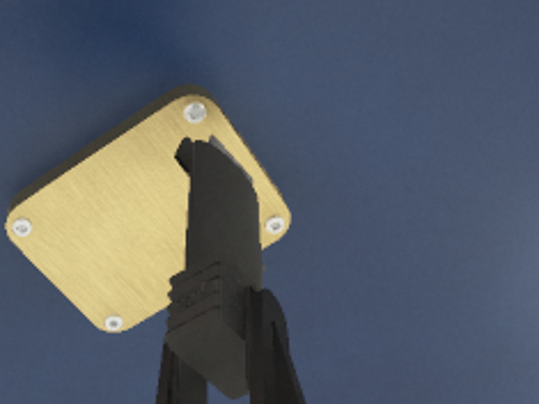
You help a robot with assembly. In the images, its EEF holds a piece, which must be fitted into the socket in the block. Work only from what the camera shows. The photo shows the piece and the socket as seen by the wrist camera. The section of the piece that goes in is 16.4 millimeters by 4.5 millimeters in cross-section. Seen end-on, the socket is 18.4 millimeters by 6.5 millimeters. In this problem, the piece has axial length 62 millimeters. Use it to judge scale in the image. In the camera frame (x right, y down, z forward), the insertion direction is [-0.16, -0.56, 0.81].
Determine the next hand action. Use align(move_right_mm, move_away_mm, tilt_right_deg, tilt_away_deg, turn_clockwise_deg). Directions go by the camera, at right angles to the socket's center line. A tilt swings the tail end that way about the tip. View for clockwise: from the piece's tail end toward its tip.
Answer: align(-7.5, 9.5, 11, -4, 6)
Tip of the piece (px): (226, 160)
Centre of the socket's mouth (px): (196, 167)
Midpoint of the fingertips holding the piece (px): (225, 315)
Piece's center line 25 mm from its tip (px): (226, 227)
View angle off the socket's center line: 29°
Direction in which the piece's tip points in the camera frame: [0.00, -0.66, 0.75]
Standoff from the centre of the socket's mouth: 19 mm
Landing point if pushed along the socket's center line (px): (214, 127)
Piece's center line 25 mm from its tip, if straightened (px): (245, 215)
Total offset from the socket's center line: 12 mm
